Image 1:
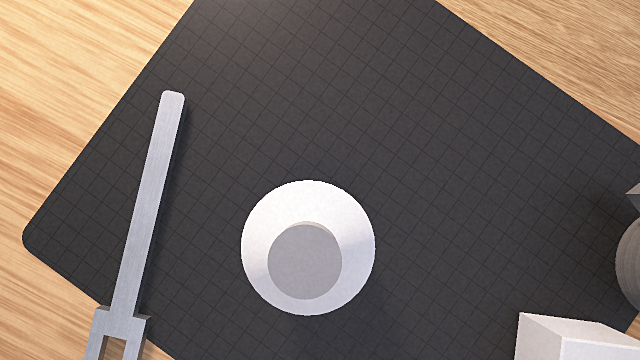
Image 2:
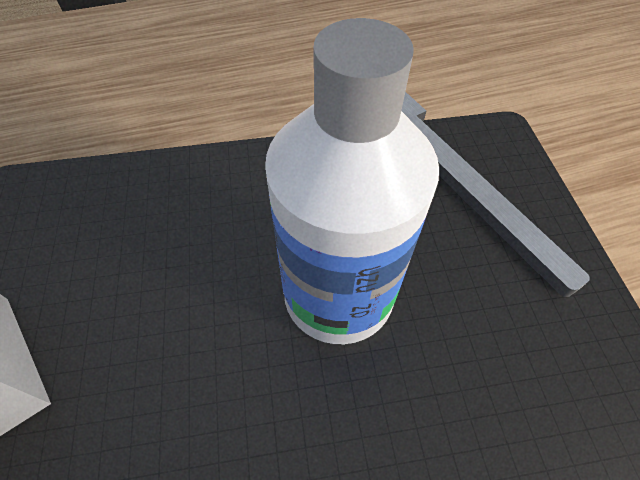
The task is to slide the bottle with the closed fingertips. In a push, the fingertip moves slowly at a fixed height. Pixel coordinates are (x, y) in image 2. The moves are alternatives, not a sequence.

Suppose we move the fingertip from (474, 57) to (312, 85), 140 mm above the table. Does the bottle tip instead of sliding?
Yes

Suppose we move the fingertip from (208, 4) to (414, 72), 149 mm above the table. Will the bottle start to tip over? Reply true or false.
true

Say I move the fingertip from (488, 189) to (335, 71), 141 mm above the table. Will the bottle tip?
Yes

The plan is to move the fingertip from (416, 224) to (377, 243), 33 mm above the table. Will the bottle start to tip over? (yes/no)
no
